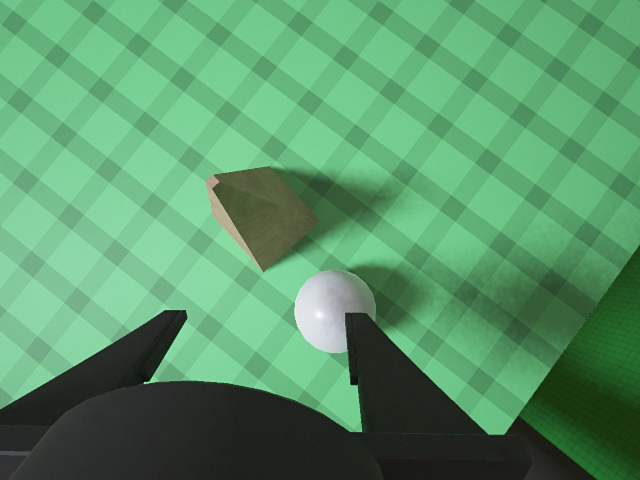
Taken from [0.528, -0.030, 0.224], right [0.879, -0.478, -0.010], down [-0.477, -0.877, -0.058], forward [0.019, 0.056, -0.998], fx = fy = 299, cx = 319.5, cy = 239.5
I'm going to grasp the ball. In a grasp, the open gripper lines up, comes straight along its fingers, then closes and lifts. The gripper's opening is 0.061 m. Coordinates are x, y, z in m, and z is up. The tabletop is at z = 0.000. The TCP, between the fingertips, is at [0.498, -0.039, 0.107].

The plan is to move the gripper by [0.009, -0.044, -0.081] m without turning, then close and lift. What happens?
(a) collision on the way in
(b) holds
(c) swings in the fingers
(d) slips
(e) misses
d
